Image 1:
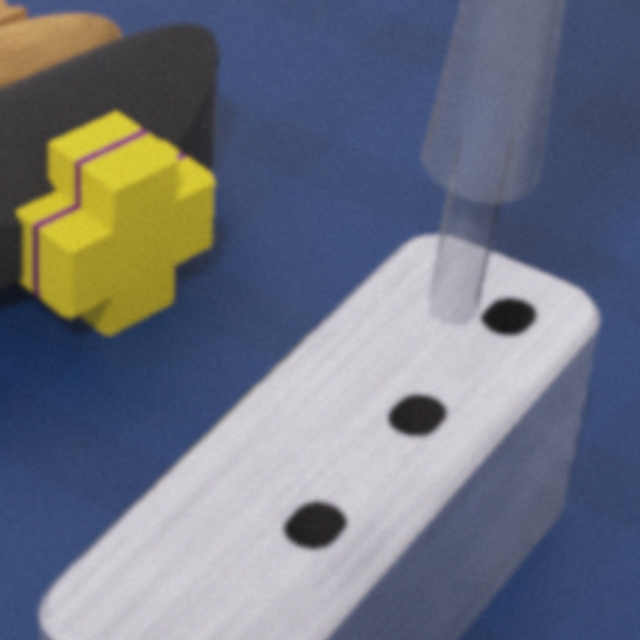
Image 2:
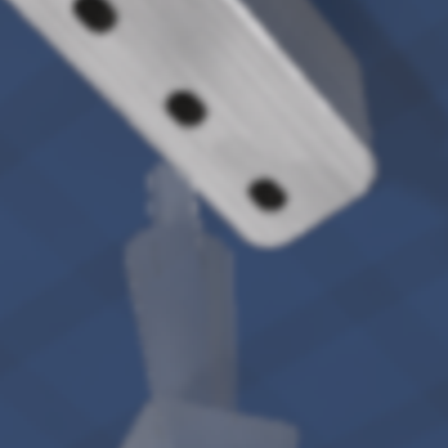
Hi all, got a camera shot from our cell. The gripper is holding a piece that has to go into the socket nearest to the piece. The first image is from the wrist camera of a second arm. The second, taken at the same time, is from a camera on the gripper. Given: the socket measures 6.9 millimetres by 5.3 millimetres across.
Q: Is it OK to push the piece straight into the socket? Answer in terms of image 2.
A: Not yet. Swing the piece's rear end 5° to the left and 5° nearer to the camera, pivoting on its tip. Turn it 28° clockwise, as seen from its rear end. Move the piece 2.0 mm to the right and 1.2 mm nearer to the camera. Then slide it straight in.

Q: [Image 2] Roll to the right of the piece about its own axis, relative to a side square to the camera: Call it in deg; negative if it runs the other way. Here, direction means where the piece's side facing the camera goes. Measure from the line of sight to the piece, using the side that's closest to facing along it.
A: +26
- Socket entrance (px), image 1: (417, 415)
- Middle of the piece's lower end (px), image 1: (452, 307)
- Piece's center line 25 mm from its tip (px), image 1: (498, 76)
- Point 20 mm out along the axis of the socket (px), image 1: (438, 260)
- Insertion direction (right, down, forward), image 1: [0.00, 0.77, 0.63]
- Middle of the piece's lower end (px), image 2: (170, 177)
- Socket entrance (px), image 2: (186, 109)
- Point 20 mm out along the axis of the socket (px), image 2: (185, 189)
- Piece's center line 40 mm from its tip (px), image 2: (194, 397)
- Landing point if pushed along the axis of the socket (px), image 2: (172, 115)
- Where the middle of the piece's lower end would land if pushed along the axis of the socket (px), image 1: (435, 426)
